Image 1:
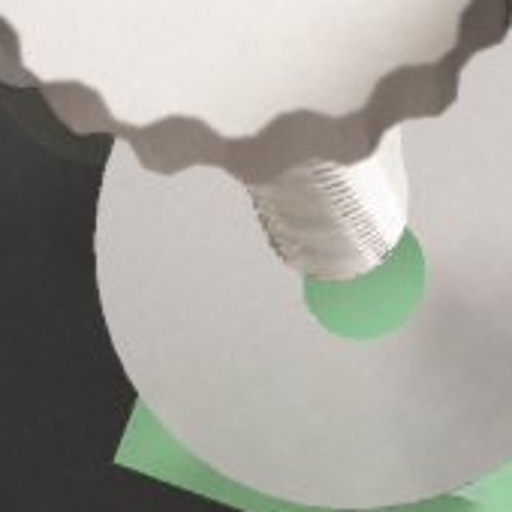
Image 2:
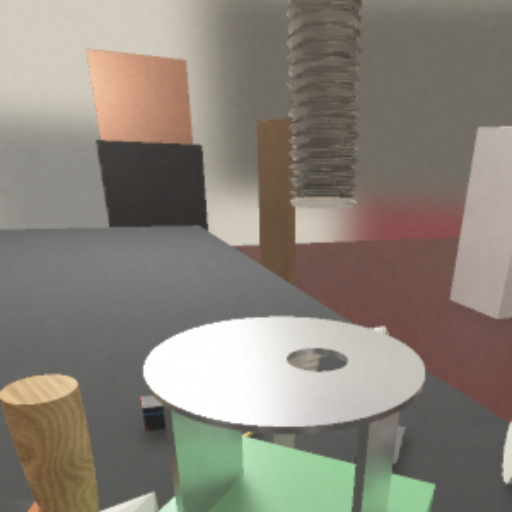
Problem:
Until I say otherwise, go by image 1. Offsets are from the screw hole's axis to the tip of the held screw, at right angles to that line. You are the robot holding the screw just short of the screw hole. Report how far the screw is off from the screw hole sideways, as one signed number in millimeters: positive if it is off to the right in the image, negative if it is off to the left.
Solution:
+6.1 mm
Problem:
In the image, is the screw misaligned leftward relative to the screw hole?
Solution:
No
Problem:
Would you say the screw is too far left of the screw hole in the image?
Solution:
No
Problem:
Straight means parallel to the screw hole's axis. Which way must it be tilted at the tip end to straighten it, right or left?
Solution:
right
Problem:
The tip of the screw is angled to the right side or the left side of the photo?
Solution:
It is angled to the left side.
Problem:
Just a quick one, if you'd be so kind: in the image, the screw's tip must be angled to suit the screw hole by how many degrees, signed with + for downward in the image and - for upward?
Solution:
-2°
